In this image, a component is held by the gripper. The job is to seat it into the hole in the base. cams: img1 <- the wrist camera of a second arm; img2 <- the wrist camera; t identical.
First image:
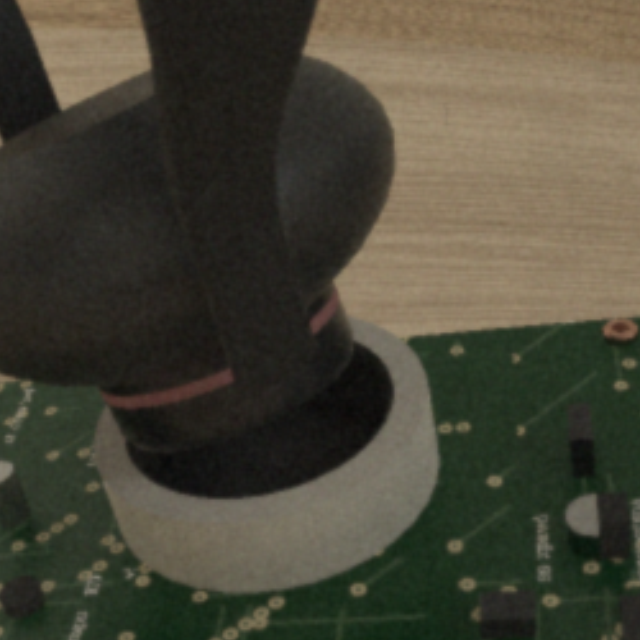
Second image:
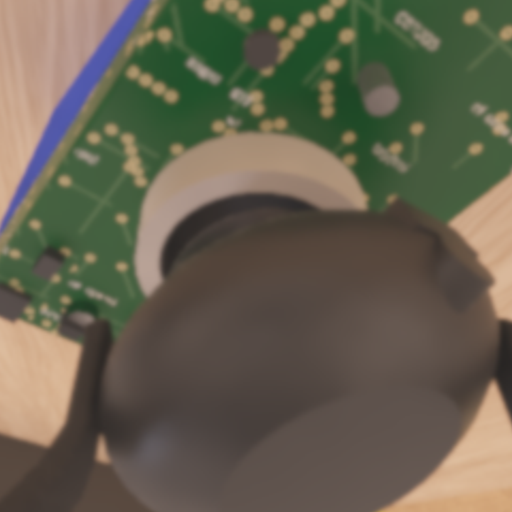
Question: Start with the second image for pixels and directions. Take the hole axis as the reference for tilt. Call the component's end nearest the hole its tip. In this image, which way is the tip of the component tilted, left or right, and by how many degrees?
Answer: Left, 16 degrees

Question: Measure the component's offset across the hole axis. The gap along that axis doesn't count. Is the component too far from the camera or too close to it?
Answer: Too close to the camera, by 2.0 mm.
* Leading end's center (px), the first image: [239, 388]
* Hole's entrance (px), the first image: [257, 407]
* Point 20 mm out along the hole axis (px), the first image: [218, 269]
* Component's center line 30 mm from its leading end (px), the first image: [134, 162]
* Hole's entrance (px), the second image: [255, 268]
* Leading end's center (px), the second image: [250, 279]
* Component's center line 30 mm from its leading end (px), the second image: [319, 422]
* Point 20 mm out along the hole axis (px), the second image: [259, 358]
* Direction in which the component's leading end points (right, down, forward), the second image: [-0.27, -0.62, 0.74]
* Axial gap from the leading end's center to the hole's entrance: 4.5 mm
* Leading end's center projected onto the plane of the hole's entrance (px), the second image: [249, 260]
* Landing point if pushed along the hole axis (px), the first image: [248, 418]
